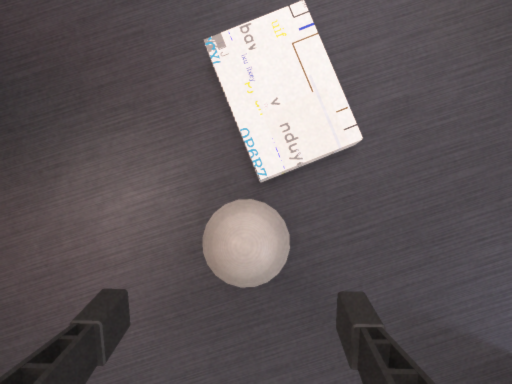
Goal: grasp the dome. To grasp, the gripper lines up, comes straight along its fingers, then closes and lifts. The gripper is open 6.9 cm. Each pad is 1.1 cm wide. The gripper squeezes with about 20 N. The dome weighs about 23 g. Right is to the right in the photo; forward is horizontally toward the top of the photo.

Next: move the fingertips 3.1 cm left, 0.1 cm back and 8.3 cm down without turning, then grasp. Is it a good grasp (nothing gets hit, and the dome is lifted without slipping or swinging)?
No

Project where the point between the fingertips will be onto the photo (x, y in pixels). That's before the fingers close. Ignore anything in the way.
[190, 271]
